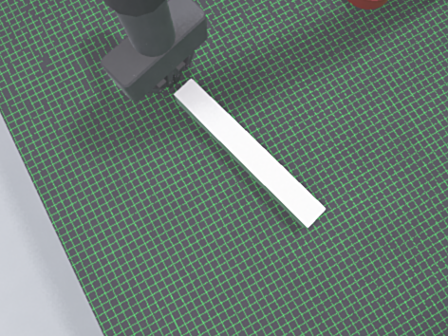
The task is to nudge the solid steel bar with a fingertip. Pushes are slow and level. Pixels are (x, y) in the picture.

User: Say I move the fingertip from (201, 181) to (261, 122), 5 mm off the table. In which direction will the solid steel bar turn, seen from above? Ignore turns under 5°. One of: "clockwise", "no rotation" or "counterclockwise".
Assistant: clockwise
